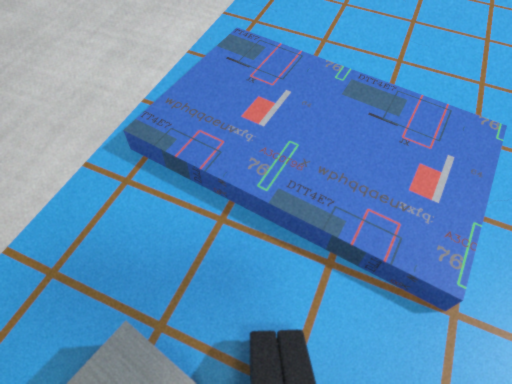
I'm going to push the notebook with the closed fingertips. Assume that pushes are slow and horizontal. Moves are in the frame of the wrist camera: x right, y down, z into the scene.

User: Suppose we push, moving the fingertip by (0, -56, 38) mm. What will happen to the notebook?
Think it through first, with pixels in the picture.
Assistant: The push goes from (275, 343) to (271, 164).
In the picture, it goes mostly up.
The center of mass is at (317, 137).
The push's line passes left of the center of mass.
Pushing up, left of the center of mass, turns it clockwise.
Answer: It slides, and turns clockwise by about 10° (seen from above).
